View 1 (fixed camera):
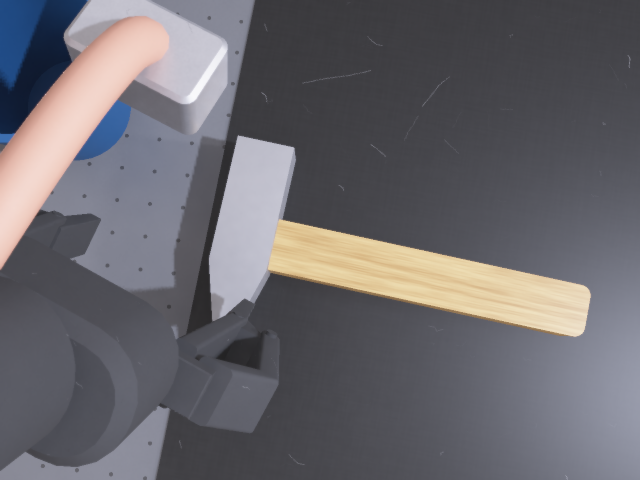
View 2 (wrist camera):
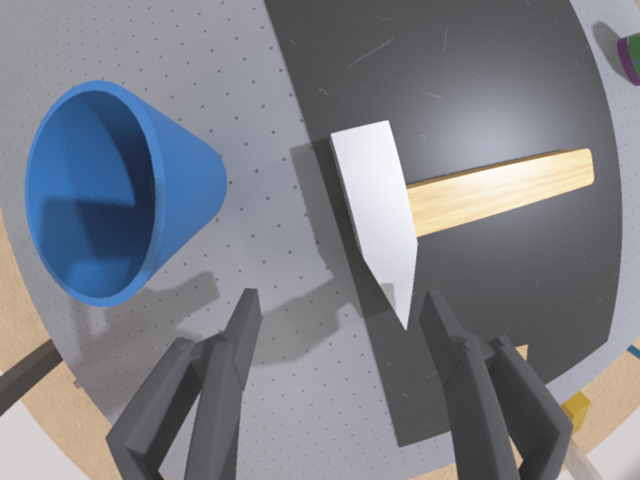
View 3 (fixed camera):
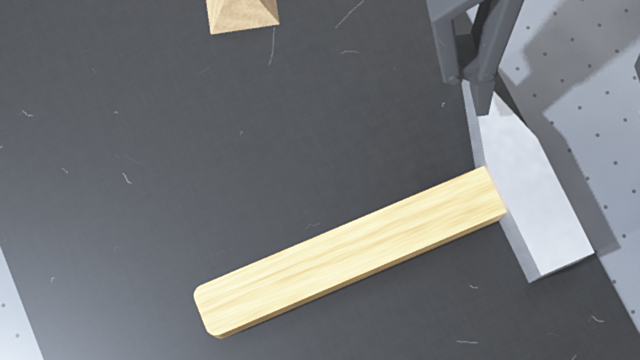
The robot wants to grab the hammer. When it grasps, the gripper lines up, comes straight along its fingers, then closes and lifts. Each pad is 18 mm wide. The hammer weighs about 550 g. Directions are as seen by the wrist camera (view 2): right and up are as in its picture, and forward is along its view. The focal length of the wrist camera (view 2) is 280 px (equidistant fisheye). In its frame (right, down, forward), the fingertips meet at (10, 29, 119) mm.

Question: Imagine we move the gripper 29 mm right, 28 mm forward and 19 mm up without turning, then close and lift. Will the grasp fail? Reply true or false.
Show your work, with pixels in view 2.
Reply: Open fingertips: (324, 258) and (452, 259)
Their height above the table: 15 mm
Way in: clear.
The fingers overlap it by 16 mm from their tips.
Width at the pads: 27 mm
Once gripped, the pads press on it about 10° from head-on.
Weight: about 550 g
Center of mass: (391, 209)
The pads can hold that.
Answer: false
